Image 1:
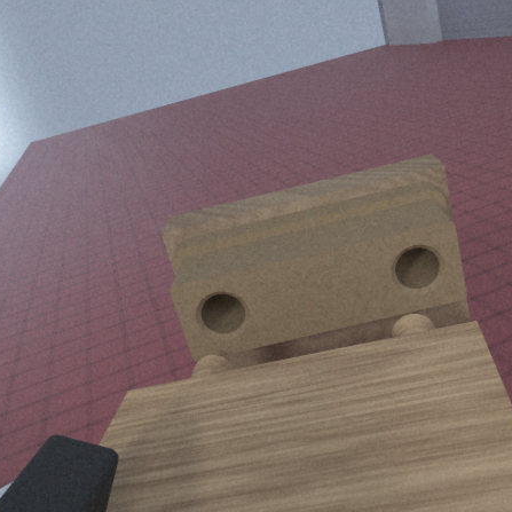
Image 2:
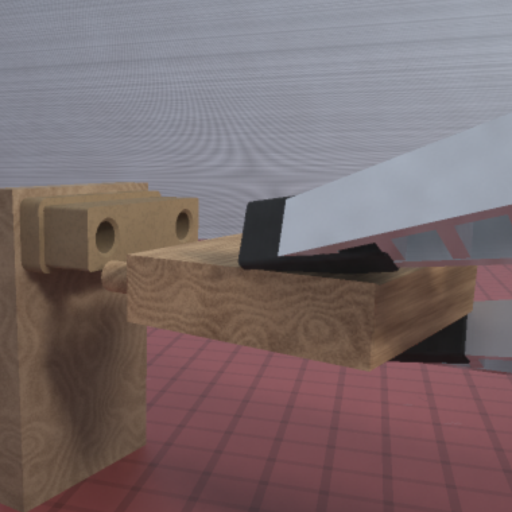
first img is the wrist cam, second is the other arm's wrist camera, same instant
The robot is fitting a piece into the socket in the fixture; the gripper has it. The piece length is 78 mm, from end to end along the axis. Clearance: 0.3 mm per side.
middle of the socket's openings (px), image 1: x=320, y=293
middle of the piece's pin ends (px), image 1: x=312, y=352
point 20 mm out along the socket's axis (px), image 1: x=326, y=340
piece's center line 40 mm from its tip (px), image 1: x=300, y=498
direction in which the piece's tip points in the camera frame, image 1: [0.05, -0.35, 0.94]
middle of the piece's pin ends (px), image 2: x=157, y=265
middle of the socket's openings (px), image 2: x=149, y=231
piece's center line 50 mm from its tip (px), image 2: x=313, y=285
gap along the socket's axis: 5.8 mm
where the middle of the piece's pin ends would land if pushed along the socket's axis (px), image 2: x=141, y=263
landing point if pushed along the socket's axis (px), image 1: x=311, y=338
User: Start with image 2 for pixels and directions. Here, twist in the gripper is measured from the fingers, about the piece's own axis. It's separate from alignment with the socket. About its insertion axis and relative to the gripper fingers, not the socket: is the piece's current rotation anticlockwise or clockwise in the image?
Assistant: anticlockwise
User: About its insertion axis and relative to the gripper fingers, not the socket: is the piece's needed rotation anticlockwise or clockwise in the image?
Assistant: clockwise
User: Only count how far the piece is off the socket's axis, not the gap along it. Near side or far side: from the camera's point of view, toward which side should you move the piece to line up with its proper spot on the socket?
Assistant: Far side
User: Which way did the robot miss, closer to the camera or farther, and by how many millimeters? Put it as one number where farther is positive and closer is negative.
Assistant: -2.6 mm
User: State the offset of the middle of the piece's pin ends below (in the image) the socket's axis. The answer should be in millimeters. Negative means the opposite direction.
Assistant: 10.1
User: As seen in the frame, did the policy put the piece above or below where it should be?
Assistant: Below
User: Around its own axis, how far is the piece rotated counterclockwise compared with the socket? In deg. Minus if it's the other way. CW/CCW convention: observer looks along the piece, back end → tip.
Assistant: 1
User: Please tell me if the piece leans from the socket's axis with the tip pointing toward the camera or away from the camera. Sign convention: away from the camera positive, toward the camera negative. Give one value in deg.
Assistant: 5
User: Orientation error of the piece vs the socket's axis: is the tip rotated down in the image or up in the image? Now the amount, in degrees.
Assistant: up, 1°
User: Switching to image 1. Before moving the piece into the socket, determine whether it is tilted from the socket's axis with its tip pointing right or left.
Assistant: right
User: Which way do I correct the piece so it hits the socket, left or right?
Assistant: right
